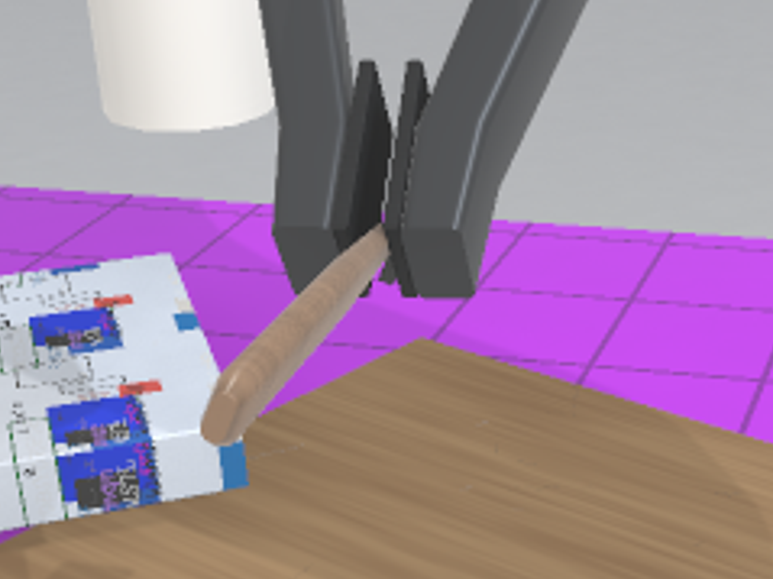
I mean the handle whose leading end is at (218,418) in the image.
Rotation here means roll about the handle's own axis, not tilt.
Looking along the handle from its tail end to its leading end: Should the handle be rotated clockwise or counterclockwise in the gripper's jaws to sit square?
clockwise

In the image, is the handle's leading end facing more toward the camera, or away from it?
toward
